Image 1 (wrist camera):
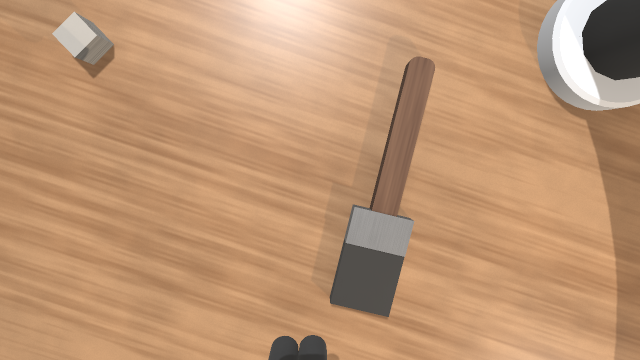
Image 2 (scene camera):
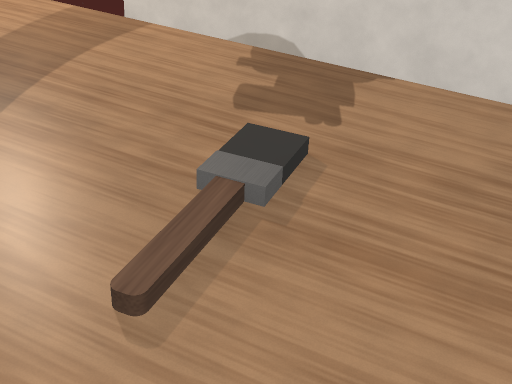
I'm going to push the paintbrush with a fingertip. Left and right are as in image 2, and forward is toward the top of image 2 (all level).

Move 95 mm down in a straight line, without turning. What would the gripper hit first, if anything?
Nothing
